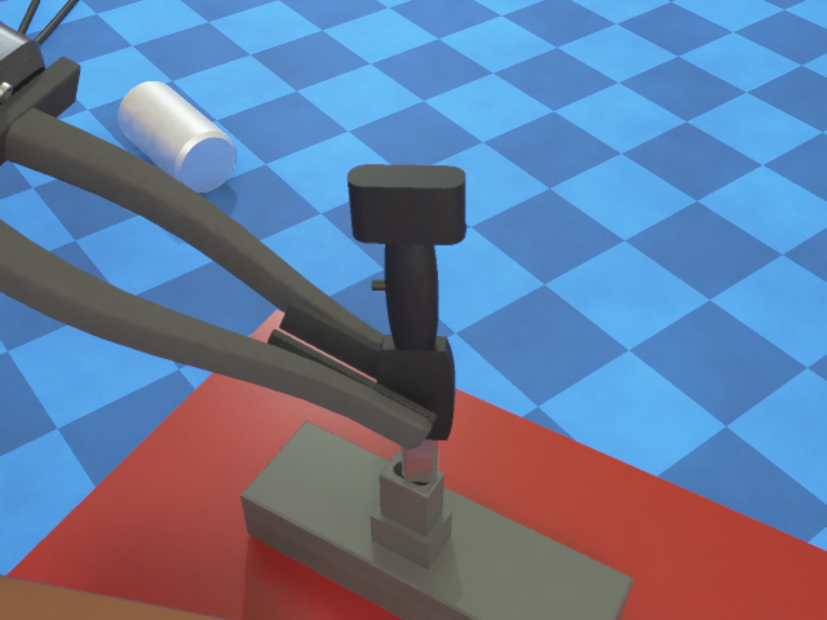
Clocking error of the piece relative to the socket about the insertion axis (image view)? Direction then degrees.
CCW 25.4 deg
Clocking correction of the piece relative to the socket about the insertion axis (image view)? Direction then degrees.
CW 25.4 deg
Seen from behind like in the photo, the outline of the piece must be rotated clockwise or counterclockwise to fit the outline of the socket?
clockwise
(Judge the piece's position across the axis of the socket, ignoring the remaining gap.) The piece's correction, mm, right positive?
-2.4 mm
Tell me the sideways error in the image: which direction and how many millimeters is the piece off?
Right, 2.4 mm
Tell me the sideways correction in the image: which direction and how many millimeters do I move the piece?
Left, 2.4 mm
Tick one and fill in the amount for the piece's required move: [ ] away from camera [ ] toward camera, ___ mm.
Away from camera, 1.3 mm
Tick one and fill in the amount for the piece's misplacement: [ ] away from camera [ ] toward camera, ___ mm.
Toward camera, 1.3 mm
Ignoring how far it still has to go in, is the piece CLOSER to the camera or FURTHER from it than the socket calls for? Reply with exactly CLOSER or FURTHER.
CLOSER
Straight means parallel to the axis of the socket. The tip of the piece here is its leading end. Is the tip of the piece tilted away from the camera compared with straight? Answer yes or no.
no
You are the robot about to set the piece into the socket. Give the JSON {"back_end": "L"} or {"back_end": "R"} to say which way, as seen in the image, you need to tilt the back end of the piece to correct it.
{"back_end": "R"}
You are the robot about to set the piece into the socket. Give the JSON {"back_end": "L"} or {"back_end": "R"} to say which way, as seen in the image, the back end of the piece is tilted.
{"back_end": "L"}
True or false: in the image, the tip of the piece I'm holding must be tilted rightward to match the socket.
False
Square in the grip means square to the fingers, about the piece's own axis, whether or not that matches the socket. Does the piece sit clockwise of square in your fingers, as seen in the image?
No
